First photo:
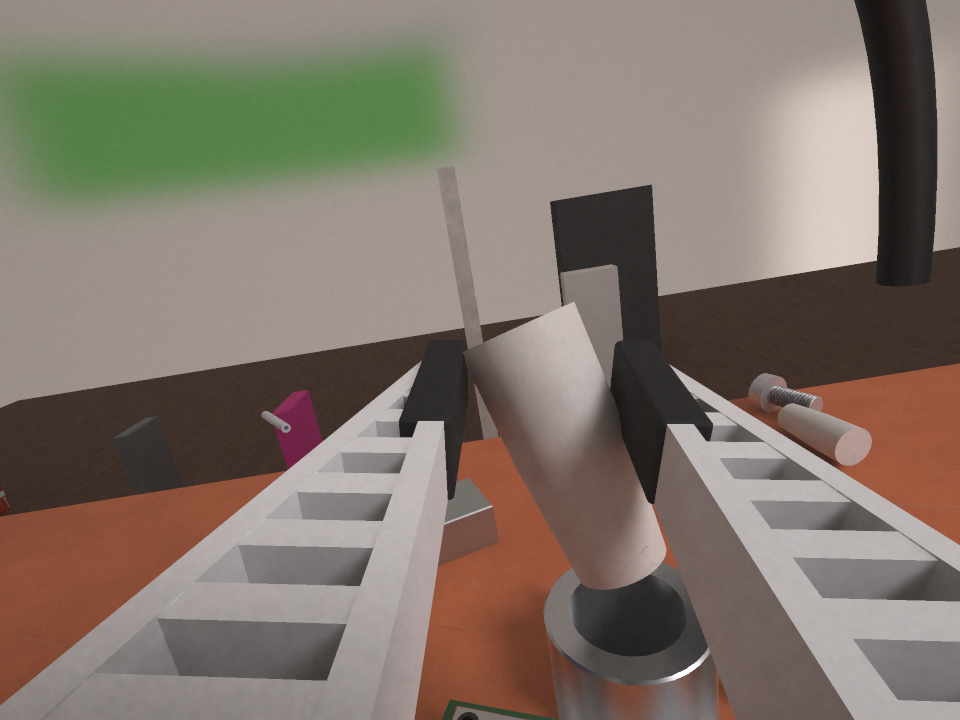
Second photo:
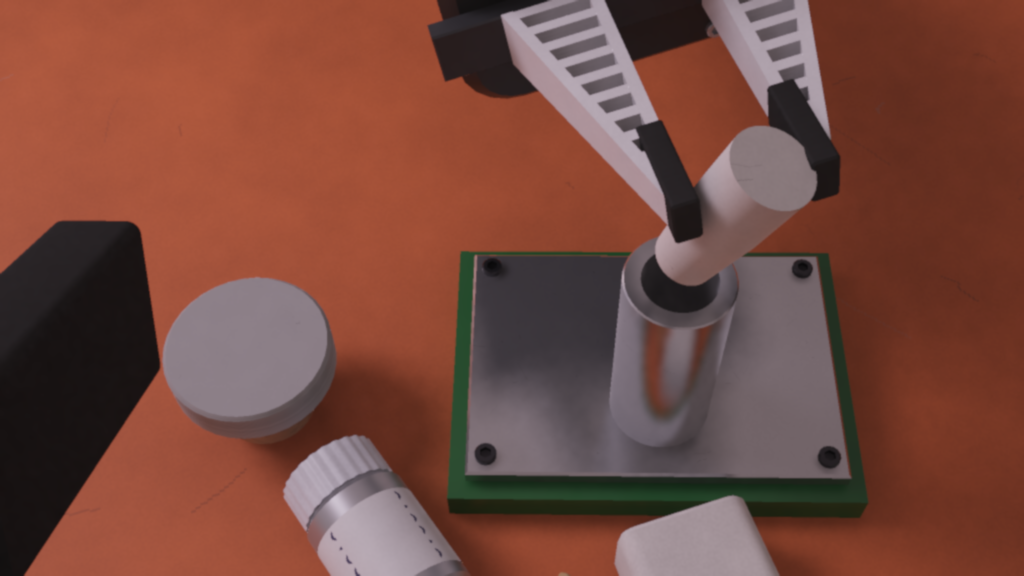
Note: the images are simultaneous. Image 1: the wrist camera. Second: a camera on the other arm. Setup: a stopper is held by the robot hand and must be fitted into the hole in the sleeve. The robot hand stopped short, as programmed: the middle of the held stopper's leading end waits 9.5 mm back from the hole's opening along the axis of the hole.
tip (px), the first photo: (620,560)
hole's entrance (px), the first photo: (625,608)
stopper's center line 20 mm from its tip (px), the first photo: (570,448)
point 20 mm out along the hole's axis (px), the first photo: (616,504)
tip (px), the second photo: (685,256)
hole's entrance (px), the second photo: (680,279)
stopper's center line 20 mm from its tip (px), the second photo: (725,216)
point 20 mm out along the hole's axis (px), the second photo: (689,228)
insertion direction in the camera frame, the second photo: [0.02, 0.56, 0.83]
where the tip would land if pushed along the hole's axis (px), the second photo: (680,279)
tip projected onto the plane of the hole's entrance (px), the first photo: (625,608)

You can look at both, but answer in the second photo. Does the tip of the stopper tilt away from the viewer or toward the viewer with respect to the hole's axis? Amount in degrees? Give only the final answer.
4° away

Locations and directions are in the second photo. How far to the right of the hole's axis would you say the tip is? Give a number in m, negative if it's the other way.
0.0001

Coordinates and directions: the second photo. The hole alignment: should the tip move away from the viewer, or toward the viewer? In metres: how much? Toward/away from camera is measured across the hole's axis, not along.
0.0000 m

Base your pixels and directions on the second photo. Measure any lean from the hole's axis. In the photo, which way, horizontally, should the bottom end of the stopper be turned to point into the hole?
Right

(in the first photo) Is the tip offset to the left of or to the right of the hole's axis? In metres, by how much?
0.0001 m left
